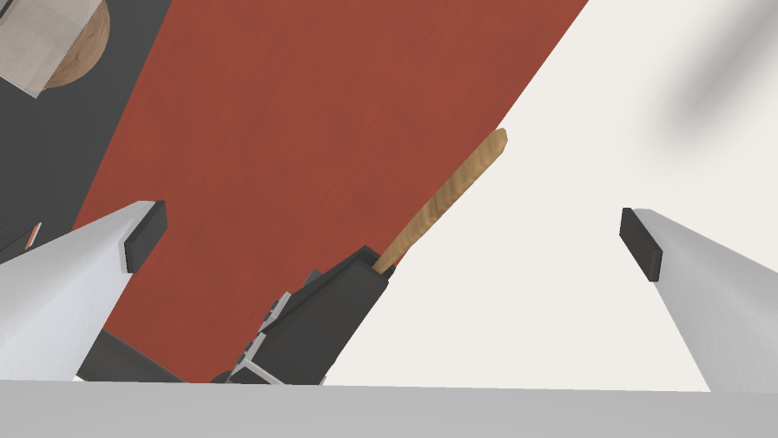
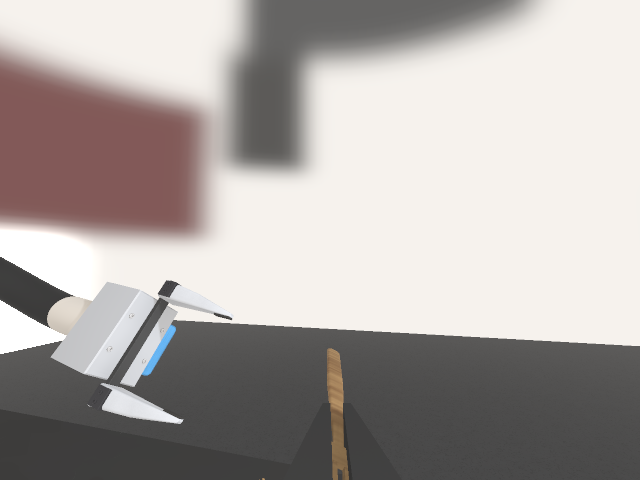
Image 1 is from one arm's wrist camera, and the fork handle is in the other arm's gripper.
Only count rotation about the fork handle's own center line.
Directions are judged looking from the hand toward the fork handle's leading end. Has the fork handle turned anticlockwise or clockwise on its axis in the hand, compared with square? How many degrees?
clockwise, 25.1°
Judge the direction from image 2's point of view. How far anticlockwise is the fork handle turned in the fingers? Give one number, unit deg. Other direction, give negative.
-25.1
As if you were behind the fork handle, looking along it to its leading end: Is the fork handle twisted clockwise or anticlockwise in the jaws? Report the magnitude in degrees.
clockwise, 25.1°
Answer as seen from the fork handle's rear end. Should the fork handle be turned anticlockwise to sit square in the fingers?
yes
